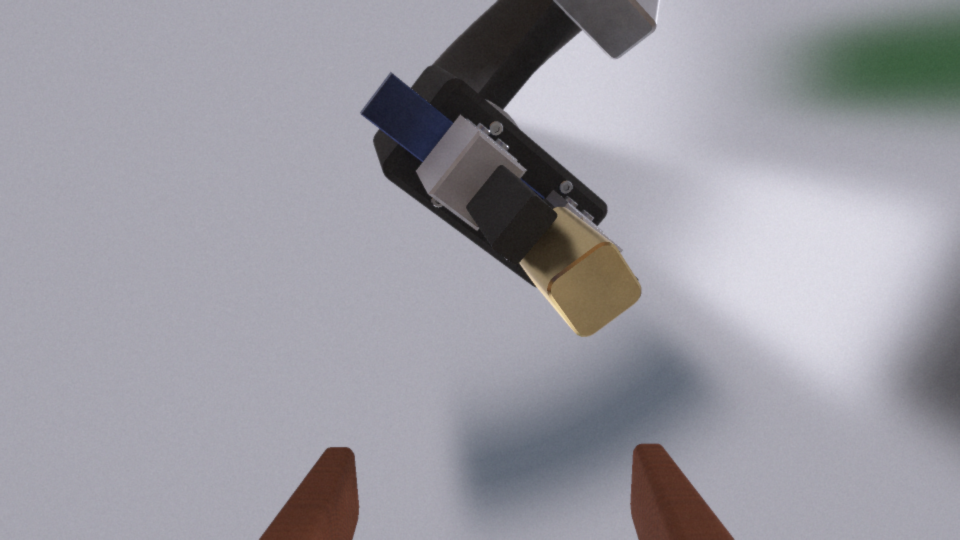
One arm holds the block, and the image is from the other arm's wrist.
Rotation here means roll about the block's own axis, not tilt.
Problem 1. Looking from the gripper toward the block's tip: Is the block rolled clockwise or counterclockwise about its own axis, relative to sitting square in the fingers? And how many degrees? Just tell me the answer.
Counterclockwise, 15°

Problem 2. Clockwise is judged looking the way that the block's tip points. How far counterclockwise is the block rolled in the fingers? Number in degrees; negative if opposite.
15

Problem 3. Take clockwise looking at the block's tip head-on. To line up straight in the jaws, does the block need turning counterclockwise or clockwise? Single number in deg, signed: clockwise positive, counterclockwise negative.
-15
